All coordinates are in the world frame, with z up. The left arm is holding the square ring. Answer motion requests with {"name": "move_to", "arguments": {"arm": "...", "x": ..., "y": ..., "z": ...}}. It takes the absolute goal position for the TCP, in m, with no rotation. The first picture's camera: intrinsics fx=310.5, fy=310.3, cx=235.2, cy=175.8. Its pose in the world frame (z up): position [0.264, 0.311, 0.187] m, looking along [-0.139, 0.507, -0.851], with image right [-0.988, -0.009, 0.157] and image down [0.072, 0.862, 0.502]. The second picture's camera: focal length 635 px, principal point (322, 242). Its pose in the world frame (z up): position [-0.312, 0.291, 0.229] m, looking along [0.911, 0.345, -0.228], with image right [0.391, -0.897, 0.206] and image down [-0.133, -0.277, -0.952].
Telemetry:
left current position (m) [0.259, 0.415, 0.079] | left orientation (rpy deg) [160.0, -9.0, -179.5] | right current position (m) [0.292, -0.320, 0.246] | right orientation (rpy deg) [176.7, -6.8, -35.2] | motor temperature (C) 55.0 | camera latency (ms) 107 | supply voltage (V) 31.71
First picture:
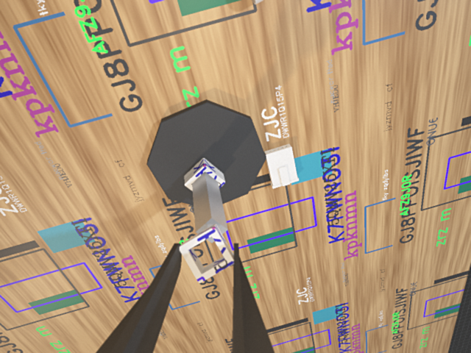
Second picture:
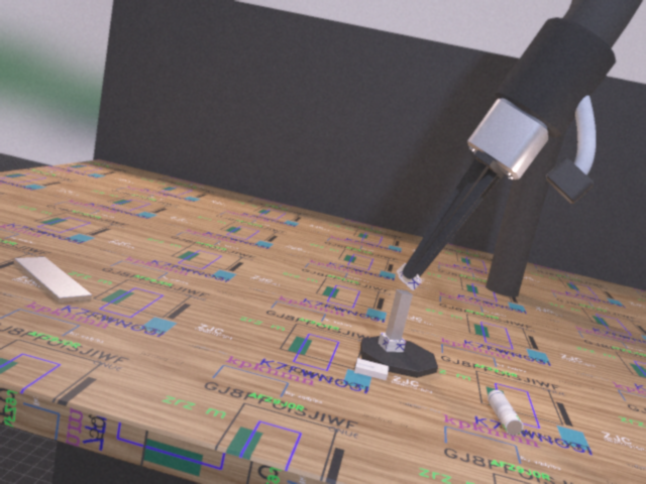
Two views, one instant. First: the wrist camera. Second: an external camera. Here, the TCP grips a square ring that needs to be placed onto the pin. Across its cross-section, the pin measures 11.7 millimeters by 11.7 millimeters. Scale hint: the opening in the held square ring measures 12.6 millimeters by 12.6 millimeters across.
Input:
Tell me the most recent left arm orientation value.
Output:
[160.0, -9.0, -179.5]
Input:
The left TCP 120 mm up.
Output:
{"name": "move_to", "arguments": {"arm": "left", "x": 0.259, "y": 0.415, "z": 0.199}}
